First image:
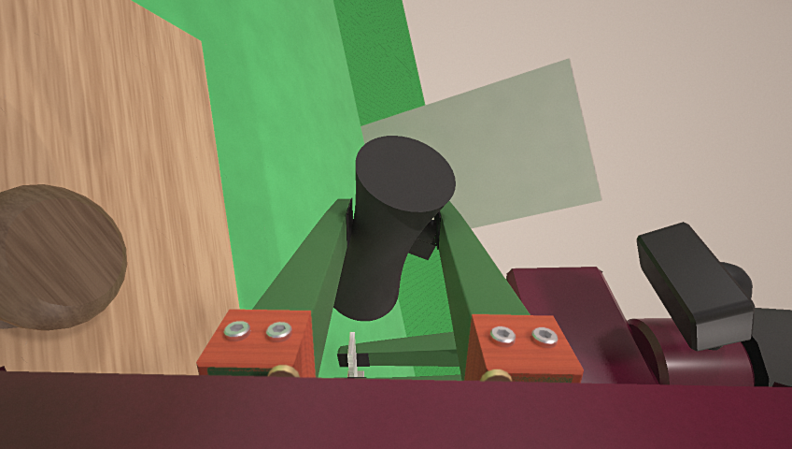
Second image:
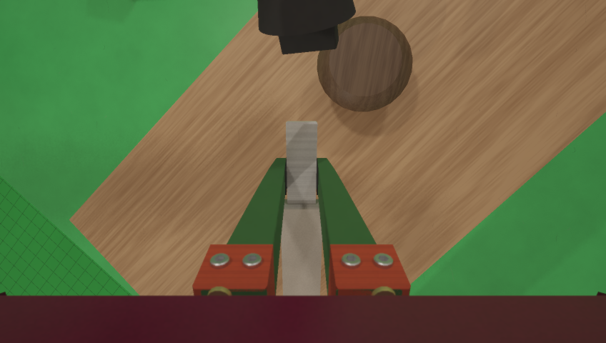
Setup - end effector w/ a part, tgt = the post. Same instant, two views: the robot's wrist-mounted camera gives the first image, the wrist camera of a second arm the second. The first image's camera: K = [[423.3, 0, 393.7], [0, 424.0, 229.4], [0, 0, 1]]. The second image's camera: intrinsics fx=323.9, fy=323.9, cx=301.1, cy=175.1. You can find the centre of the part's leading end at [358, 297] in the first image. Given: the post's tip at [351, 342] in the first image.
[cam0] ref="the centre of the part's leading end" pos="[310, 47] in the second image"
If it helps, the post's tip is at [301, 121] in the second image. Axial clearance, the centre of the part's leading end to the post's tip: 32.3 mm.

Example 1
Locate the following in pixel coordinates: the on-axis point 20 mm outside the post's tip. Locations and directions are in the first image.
[349, 318]

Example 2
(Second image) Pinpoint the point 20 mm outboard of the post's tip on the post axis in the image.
[301, 76]

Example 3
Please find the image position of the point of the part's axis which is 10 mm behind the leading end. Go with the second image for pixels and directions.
[306, 21]

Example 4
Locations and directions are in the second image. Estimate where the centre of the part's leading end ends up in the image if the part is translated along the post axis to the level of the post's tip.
[309, 124]

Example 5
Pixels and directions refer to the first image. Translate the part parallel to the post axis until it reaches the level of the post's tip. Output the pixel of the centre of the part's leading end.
[360, 337]

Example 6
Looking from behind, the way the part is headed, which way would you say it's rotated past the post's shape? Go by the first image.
Clockwise.

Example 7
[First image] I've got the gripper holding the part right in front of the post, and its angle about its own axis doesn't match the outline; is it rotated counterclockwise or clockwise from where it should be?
It's rotated 12.0° clockwise from where it should be.

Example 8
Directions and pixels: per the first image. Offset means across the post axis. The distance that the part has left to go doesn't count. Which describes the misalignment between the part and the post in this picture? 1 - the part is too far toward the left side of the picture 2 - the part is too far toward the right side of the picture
2

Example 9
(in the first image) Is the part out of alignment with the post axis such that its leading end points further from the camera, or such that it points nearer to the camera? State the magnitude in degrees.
further, 12.0 degrees

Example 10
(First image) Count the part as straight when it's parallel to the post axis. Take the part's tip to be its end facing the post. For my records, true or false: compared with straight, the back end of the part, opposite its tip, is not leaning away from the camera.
True

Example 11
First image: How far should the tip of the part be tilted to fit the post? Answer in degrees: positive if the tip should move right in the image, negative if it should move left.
+12.5°

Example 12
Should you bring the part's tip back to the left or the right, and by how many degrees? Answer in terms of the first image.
The right, 12.5°

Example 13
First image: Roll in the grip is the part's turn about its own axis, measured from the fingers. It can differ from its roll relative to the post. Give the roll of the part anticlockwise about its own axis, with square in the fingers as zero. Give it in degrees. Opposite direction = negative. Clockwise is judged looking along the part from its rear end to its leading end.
-13.3

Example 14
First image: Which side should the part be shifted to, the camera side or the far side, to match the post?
The camera side, 3.0 mm.

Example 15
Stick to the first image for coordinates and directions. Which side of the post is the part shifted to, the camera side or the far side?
The far side, 3.0 mm.

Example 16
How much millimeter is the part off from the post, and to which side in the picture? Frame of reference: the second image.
3.7 mm to the right

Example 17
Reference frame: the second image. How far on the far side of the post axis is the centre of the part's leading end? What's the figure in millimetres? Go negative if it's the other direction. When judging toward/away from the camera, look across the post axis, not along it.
-4.6

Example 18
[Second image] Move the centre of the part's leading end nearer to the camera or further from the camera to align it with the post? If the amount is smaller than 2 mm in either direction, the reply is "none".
further
